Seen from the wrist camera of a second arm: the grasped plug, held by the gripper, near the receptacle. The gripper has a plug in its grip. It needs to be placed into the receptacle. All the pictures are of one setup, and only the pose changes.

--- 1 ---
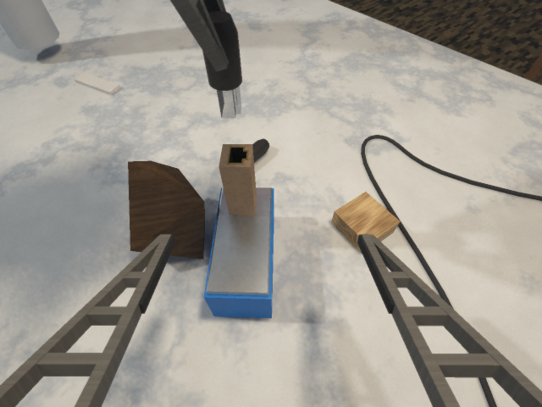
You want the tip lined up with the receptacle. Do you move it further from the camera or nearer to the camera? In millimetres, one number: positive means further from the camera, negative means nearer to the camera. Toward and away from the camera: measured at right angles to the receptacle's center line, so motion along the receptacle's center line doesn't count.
0.0
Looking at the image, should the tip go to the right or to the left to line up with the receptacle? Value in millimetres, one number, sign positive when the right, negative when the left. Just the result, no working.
0.0
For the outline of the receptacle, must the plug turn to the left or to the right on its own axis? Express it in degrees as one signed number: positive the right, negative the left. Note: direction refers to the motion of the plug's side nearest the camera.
0.0
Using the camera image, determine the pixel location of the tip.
[229, 111]
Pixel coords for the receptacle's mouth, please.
[236, 155]

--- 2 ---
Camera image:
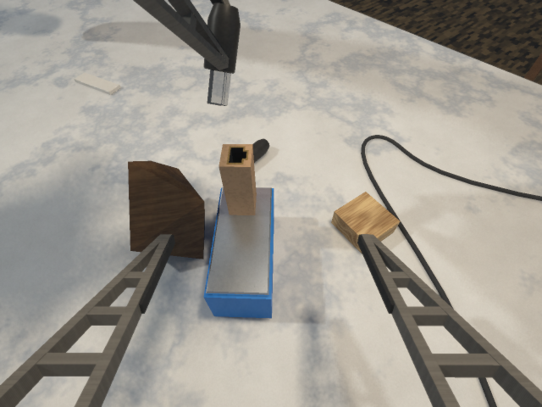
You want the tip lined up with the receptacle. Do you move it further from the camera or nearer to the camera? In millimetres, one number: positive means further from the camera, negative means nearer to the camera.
-6.7
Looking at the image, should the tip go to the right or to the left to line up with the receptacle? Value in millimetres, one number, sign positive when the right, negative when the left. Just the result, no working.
+6.2
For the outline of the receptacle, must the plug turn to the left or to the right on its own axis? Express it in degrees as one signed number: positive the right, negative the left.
0.0
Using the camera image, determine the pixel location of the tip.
[215, 104]
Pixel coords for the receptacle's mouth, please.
[236, 155]

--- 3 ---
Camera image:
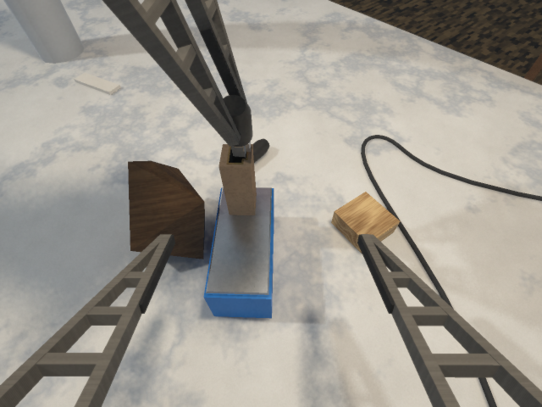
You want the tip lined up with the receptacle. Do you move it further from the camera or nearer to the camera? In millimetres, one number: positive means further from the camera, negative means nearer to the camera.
-1.4
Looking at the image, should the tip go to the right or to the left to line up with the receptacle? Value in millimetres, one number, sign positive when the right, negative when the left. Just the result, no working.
-3.0
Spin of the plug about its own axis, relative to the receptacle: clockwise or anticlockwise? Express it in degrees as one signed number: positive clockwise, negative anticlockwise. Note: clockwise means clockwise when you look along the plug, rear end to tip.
+3.2
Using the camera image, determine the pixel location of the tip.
[240, 146]
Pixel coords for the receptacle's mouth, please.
[236, 155]

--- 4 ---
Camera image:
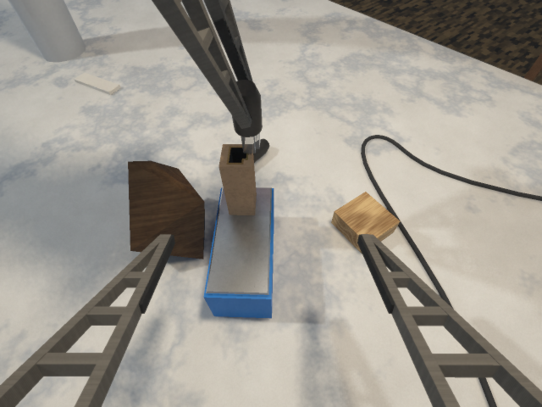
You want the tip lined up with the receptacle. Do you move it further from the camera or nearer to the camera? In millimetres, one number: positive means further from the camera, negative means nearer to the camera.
-5.5
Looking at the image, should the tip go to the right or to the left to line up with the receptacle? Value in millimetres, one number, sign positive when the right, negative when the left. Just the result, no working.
-8.5
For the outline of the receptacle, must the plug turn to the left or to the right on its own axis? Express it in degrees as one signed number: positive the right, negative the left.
+2.5
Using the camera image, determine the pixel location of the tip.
[250, 145]
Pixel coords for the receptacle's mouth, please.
[236, 155]

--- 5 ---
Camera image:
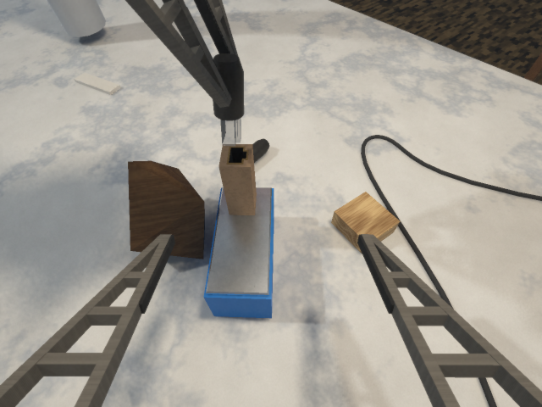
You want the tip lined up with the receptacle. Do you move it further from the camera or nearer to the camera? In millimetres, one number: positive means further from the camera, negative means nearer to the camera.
+0.2
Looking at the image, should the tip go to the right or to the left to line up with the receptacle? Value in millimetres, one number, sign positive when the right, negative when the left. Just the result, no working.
+1.8
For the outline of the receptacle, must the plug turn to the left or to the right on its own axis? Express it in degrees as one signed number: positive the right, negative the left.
+2.2
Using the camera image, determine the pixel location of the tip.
[230, 139]
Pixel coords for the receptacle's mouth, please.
[236, 155]
